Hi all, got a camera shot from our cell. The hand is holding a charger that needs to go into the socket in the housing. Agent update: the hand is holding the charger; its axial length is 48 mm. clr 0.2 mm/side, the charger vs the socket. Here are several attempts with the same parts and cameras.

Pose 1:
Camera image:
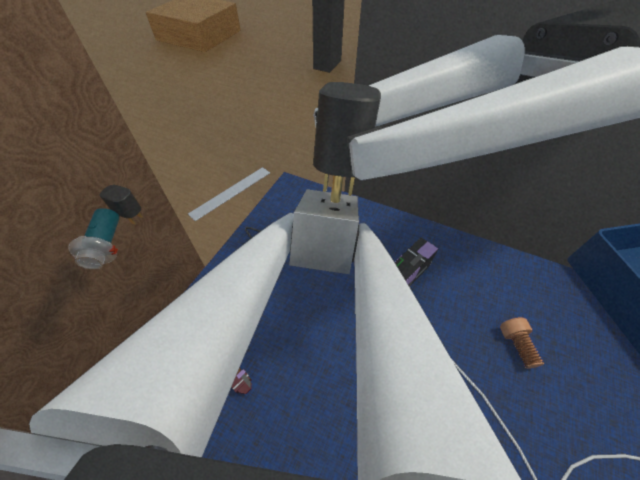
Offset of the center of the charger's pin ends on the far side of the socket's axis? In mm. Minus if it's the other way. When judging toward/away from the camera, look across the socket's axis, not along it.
4.5

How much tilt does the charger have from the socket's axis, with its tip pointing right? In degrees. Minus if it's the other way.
0

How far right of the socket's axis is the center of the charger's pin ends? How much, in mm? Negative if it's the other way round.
0.0

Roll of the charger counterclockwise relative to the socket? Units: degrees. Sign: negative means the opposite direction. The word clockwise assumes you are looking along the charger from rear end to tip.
-3
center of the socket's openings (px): (335, 205)

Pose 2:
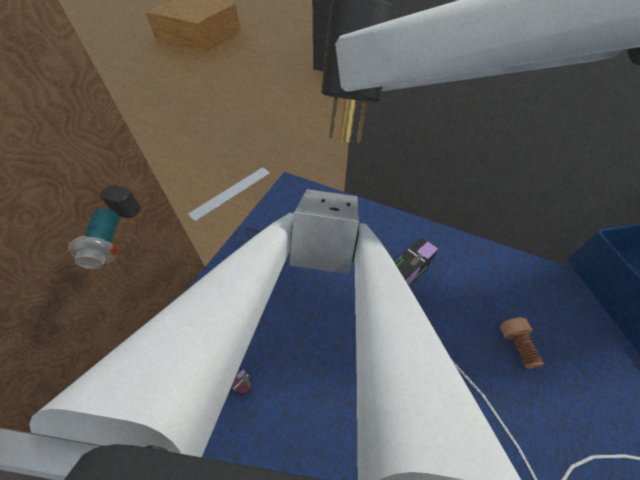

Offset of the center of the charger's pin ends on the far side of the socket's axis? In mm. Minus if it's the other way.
0.0

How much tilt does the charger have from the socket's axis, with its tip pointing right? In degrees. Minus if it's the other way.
0

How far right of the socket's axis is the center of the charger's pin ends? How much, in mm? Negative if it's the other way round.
0.0

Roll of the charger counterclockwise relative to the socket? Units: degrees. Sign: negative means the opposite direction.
0
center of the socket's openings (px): (335, 205)

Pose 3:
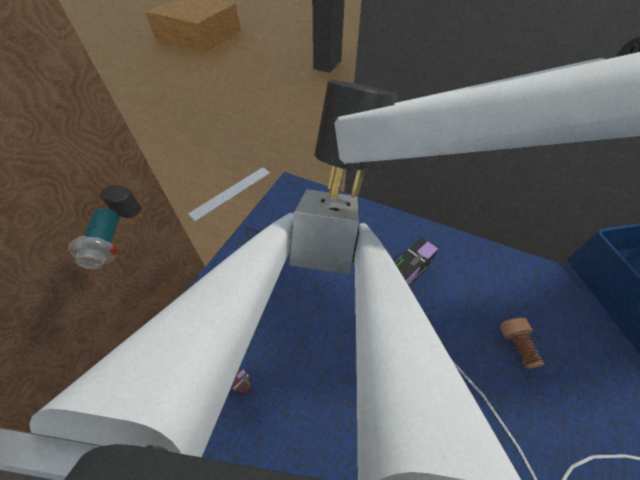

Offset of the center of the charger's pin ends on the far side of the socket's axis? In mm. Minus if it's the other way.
3.4

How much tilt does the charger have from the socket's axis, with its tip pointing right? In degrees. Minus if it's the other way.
-5

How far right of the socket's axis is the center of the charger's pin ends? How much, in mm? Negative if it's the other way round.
0.9

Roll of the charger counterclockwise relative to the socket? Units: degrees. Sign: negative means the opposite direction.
-23
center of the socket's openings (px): (335, 205)
